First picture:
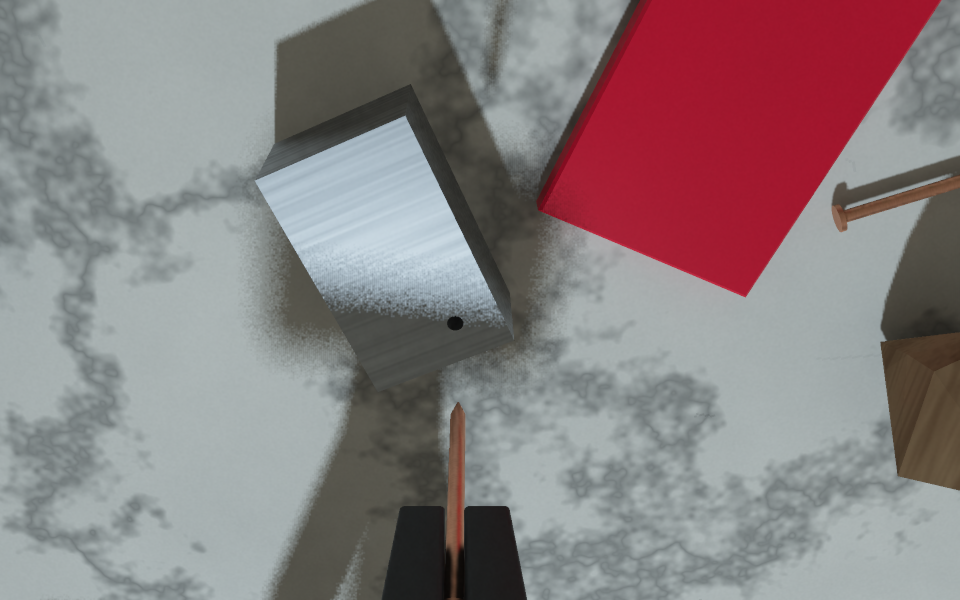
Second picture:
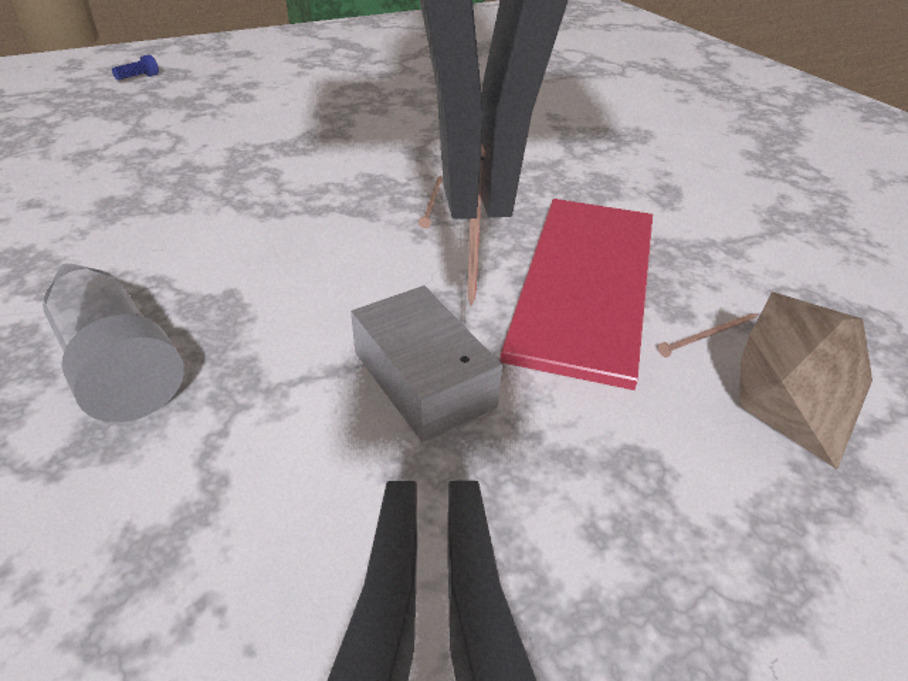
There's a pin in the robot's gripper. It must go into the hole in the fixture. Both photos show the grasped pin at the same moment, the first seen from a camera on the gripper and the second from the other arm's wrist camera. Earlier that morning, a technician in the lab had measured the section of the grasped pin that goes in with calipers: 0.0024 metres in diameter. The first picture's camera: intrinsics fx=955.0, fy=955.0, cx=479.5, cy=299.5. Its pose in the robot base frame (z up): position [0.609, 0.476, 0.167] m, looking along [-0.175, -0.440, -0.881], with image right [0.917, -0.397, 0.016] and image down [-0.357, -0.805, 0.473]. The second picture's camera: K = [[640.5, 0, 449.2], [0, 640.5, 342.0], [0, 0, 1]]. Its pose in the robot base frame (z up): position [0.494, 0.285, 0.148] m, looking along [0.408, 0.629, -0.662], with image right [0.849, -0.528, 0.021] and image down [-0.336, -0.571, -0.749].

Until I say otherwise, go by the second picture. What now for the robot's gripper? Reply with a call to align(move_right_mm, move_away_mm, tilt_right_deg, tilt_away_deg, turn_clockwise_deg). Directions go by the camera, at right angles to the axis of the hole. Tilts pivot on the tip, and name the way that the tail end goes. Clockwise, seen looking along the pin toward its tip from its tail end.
align(-1.0, 2.1, 1, 0, 0)
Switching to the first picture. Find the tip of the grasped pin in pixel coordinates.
[458, 402]
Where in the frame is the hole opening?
[455, 323]
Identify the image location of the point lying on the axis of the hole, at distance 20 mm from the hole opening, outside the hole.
[454, 385]
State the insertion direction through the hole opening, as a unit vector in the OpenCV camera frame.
[-0.02, -0.47, 0.88]
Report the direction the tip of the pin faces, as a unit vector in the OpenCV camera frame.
[-0.01, -0.47, 0.88]
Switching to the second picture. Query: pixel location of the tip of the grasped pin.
[471, 306]
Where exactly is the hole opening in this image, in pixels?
[464, 359]
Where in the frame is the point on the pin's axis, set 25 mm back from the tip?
[474, 226]
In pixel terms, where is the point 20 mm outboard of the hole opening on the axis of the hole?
[467, 306]
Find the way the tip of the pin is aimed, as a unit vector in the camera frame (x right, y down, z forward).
[-0.01, 0.75, 0.66]
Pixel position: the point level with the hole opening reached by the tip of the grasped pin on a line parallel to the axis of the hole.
[468, 364]
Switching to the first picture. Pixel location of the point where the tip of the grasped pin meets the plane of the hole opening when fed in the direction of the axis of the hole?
[458, 334]
